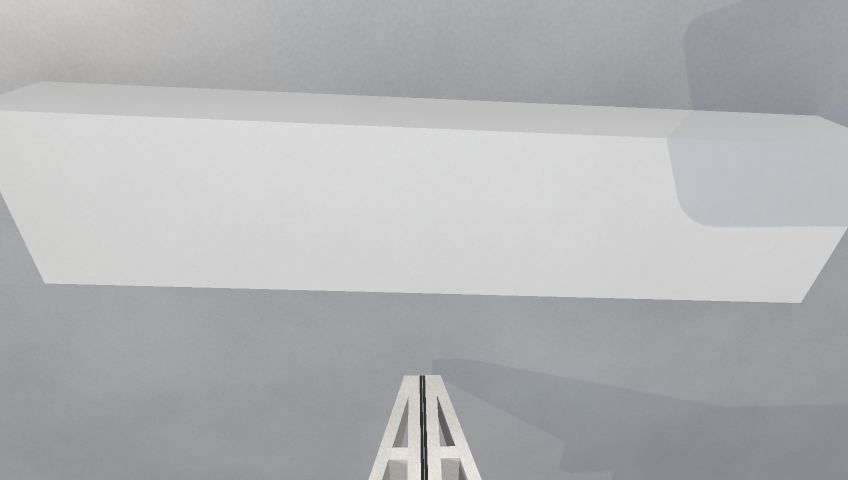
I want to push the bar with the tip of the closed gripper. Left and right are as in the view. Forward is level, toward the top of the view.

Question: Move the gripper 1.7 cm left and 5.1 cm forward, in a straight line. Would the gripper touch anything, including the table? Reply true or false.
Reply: true

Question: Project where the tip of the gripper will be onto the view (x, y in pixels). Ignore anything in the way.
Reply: (351, 238)

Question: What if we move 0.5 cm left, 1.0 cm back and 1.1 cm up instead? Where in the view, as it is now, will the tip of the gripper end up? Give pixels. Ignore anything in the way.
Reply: (405, 438)
